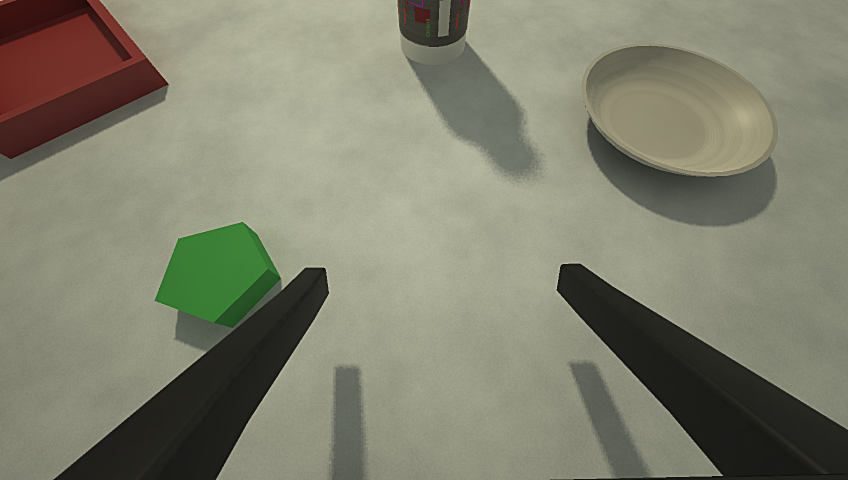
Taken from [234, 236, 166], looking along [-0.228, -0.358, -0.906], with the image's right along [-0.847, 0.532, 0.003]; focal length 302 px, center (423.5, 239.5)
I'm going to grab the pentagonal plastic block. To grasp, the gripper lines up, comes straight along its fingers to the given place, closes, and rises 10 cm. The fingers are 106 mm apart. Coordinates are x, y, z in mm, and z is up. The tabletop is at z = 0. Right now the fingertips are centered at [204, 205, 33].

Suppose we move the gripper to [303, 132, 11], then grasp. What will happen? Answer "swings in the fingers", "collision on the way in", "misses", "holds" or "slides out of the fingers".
holds

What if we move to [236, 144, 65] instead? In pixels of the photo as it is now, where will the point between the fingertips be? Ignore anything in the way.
[302, 174]

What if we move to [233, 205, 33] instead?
[387, 314]
